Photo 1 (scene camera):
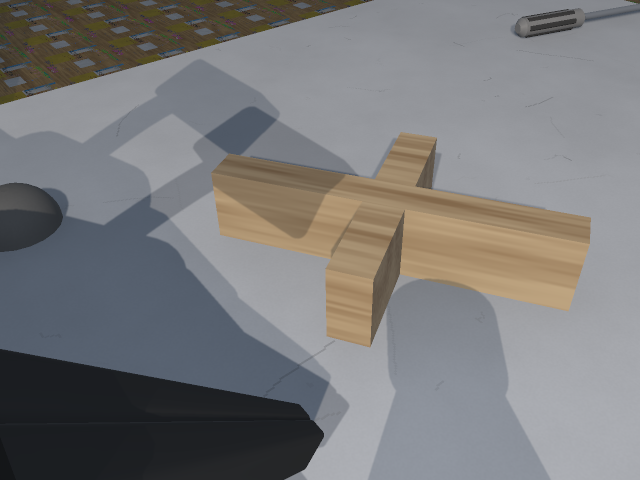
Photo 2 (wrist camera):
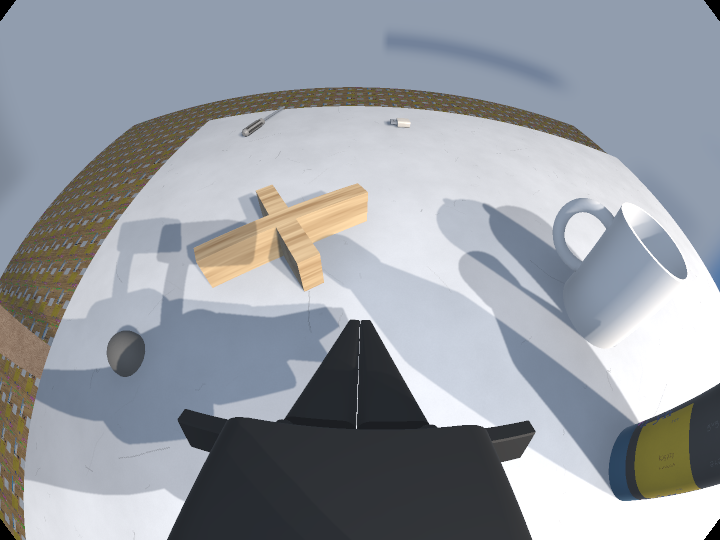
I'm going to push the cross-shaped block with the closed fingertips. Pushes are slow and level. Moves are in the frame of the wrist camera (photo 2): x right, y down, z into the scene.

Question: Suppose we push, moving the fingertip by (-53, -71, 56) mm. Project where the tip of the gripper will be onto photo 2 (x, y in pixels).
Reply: (287, 212)

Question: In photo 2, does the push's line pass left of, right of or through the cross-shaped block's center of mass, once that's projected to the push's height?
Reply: Right of it

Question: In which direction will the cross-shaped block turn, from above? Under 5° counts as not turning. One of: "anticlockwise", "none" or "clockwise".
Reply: anticlockwise
